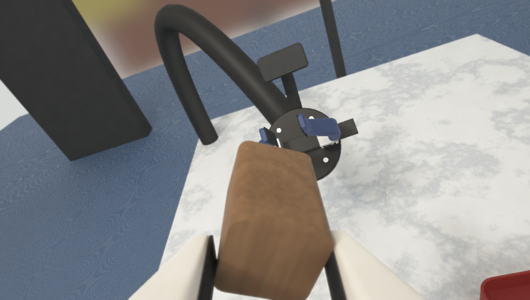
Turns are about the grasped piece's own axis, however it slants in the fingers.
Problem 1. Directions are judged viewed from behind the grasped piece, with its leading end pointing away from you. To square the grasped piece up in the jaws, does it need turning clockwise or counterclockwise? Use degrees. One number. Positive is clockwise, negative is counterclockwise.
-17

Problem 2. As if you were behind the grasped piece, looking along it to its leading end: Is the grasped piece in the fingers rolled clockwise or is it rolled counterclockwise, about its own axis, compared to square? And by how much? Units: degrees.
clockwise, 17°

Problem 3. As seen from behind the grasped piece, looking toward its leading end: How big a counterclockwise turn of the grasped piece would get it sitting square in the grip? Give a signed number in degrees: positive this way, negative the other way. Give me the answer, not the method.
17

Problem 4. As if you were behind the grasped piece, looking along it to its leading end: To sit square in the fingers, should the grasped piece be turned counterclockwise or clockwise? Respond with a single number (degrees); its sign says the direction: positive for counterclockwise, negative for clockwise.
17
